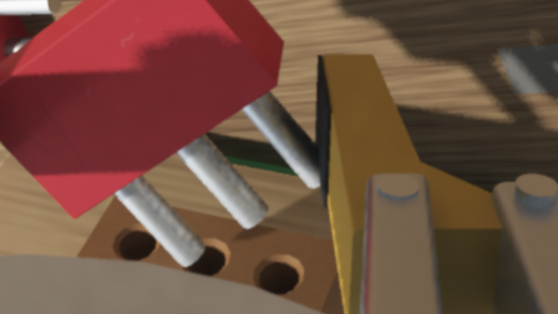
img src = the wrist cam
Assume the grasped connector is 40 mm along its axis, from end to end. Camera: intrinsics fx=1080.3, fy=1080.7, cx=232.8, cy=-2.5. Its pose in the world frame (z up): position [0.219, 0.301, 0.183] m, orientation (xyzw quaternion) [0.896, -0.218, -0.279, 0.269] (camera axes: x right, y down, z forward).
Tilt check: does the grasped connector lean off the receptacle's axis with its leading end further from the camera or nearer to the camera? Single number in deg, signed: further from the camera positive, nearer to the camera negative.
-22
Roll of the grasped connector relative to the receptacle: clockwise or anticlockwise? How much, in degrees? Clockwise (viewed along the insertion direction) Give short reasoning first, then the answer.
Across its leading end, its midline runs from [182, 261] to [333, 168]
Matched to the receptacle, that would run from [193, 236] to [326, 193]
So it's rolled about 22° anticlockwise
=> Anticlockwise, 22°
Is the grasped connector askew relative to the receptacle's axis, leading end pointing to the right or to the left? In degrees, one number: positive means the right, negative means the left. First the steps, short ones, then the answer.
Leading end at [255, 216]
30 mm back along its center line: [122, 67]
If it were straight, that would be at [220, 61]
The difference has a component of 98.3 px to the left
At about 7.46 px/mm, that's 98.3 / 7.46 = 13.2 mm
Its tail end leans asin(13.2 / 30) = 26° that way, so its leading end points to the right
=> +26
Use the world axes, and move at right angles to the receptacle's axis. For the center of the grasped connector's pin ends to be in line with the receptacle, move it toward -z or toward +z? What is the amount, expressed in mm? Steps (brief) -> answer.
Move to the right ≈ -8.8 mm, along [0.75, -0.36, -0.56]
Move further from the camera ≈ 2.6 mm, along [-0.50, 0.24, -0.83]
z: -8.8 × -0.56 + 2.6 × -0.83 = 2.8 mm
=> +z, 2.8 mm
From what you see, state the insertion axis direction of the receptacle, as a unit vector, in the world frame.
[-0.43, -0.90, 0.00]
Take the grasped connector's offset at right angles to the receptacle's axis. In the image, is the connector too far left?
No
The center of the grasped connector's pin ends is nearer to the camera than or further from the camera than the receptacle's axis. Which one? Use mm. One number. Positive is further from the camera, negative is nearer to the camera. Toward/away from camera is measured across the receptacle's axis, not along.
-2.6
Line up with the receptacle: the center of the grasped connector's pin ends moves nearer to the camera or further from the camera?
Further
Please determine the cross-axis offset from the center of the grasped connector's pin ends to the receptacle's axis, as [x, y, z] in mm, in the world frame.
[-7.9, 3.8, 2.7]
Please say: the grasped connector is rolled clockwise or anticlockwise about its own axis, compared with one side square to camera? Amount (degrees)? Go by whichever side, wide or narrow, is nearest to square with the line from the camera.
Clockwise, 27°
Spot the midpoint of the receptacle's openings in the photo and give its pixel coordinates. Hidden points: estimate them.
[205, 257]
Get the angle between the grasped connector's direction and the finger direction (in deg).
93°
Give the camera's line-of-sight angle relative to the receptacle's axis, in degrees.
41°
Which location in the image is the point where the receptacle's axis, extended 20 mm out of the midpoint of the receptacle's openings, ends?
[180, 166]
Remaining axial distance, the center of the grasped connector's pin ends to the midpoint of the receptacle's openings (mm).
8.9 mm
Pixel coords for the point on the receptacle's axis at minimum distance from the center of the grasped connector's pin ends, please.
[194, 218]
